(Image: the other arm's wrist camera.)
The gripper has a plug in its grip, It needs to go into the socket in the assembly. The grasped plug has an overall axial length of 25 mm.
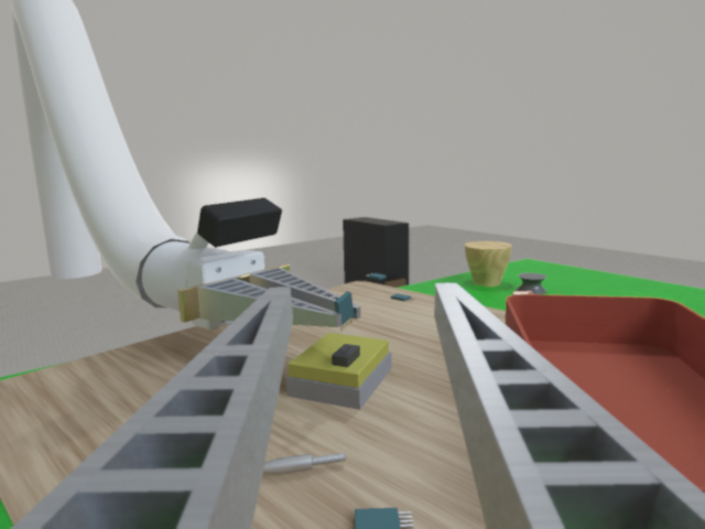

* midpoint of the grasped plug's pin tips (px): [346, 326]
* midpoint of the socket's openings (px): [346, 350]
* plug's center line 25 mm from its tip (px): [342, 296]
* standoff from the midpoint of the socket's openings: 15 mm
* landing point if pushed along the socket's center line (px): [347, 347]
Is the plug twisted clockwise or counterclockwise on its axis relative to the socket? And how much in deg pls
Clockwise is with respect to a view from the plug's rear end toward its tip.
Unclear from this view: probably between 40.0° clockwise and 7.0° clockwise. I'd look again from closer, or from another side.
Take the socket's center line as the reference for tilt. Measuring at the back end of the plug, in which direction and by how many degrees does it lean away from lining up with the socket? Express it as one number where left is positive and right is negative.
+4.3°
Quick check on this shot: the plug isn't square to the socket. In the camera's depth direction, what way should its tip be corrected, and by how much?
Toward the camera, 20.4°
